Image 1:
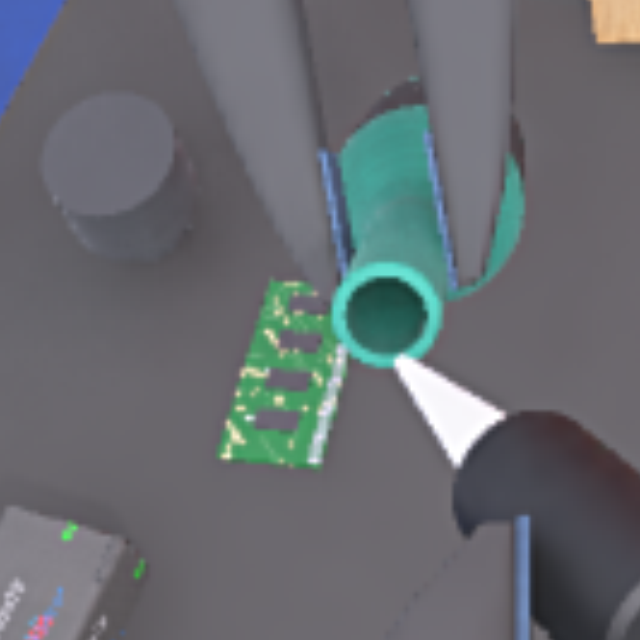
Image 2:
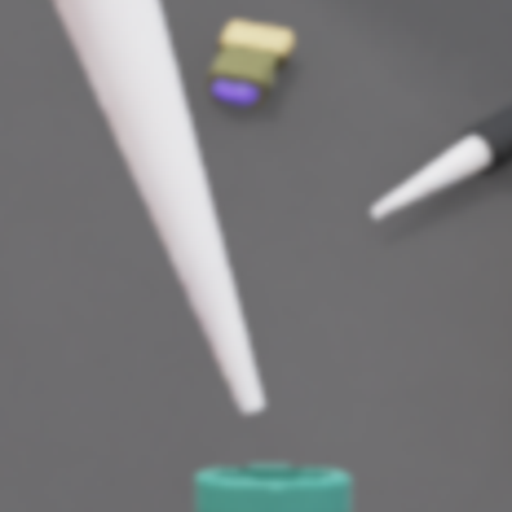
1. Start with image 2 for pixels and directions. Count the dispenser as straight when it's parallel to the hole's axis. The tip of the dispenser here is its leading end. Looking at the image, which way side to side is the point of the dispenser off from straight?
Right

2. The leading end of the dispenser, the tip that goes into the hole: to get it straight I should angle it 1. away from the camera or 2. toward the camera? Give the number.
1

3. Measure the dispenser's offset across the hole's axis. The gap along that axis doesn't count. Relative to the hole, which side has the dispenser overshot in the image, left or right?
Left

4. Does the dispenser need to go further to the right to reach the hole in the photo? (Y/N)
Y

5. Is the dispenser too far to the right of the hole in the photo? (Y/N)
N

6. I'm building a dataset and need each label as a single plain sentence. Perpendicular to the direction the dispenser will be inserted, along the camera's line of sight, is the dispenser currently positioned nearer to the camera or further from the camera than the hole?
It is positioned further from the camera.
